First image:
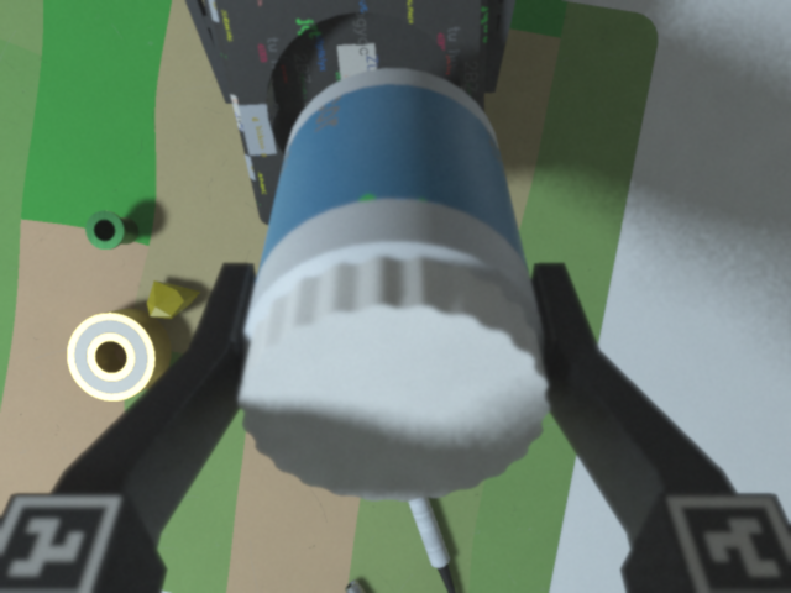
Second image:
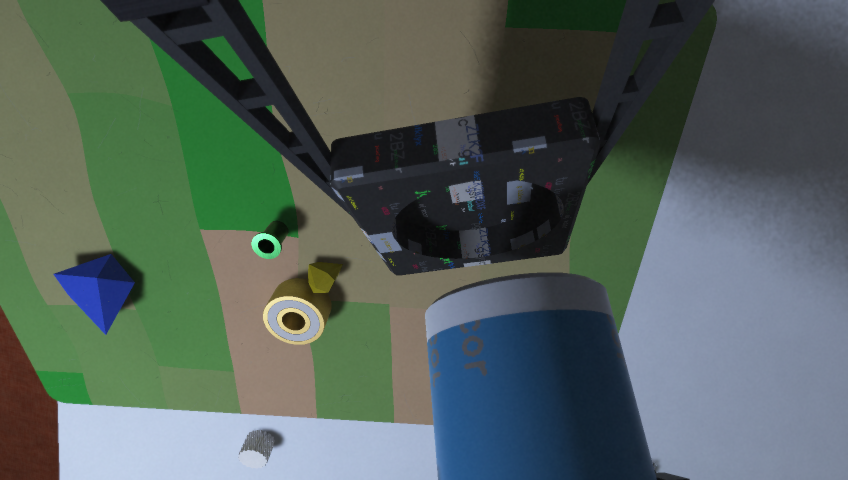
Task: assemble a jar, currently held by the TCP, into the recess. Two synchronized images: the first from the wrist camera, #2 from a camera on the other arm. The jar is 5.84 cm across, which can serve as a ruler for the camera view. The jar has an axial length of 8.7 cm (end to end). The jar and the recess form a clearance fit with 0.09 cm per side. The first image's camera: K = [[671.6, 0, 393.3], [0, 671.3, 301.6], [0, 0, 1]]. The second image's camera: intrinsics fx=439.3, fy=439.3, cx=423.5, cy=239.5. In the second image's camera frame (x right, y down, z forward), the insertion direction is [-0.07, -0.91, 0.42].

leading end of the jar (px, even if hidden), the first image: (393, 168)
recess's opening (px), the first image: (365, 113)
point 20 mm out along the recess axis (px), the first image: (363, 146)
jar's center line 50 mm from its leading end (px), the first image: (393, 286)
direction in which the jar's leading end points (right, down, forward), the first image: [0.00, -0.67, 0.74]
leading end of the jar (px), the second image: (512, 302)
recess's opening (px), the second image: (476, 226)
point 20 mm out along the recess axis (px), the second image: (483, 279)
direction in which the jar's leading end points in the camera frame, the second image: [-0.08, -0.90, 0.42]
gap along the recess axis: 28.2 mm
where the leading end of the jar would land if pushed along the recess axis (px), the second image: (500, 225)
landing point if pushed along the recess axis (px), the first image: (393, 120)
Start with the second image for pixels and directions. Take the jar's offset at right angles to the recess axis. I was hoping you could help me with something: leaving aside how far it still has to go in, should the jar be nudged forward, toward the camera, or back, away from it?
forward
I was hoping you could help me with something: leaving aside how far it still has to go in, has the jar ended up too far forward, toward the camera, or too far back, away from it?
back
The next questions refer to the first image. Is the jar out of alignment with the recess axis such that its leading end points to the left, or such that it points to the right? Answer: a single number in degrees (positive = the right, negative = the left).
0
